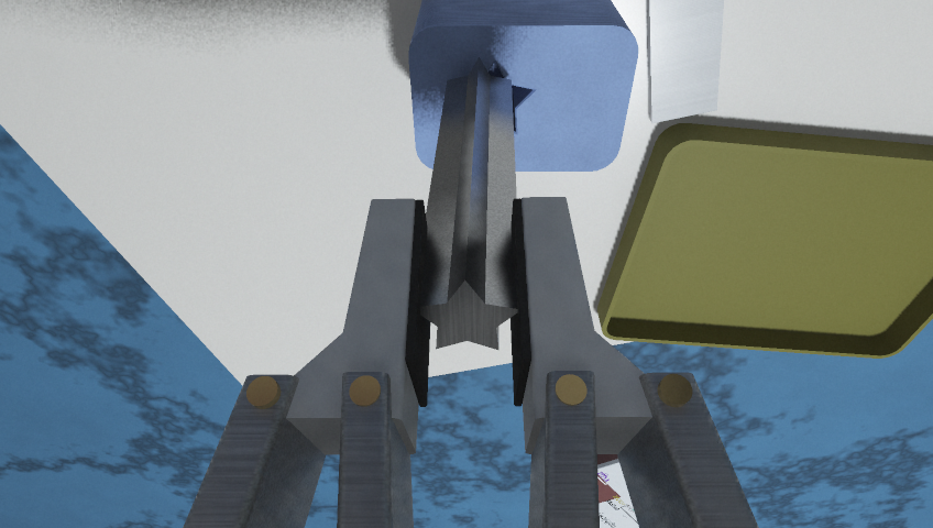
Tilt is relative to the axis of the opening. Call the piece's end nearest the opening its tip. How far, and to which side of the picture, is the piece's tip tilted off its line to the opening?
2° to the right
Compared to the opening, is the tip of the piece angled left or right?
Right.
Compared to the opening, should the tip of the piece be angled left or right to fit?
Left.
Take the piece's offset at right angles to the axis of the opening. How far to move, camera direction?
5.1 mm away from the camera.
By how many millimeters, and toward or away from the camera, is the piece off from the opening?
5.1 mm toward the camera.
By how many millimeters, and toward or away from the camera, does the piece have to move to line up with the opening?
5.1 mm away from the camera.
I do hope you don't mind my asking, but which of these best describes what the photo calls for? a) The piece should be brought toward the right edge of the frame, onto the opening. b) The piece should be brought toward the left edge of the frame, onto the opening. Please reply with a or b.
a
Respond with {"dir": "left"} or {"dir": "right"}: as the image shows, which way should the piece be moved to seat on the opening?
{"dir": "right"}
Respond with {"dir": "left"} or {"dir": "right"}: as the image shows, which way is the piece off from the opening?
{"dir": "left"}
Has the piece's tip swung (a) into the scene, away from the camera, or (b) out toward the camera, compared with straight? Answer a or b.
b
